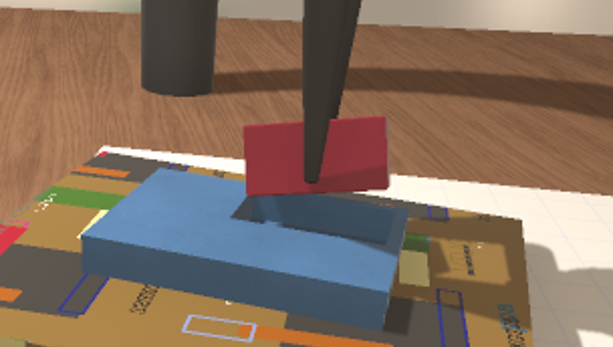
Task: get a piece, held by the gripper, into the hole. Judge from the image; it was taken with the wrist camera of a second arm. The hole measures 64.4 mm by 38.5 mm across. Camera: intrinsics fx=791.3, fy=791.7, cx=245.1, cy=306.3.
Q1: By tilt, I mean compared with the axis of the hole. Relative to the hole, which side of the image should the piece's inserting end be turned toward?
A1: Left
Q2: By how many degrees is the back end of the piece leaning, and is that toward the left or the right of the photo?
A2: 9.4°, toward the left.
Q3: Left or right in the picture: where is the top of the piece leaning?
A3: Left
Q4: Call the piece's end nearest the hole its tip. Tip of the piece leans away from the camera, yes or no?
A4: No
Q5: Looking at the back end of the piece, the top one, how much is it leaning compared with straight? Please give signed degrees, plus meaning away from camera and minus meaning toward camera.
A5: +18.4°
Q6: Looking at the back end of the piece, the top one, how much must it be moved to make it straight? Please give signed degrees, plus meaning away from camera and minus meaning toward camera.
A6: -18.4°
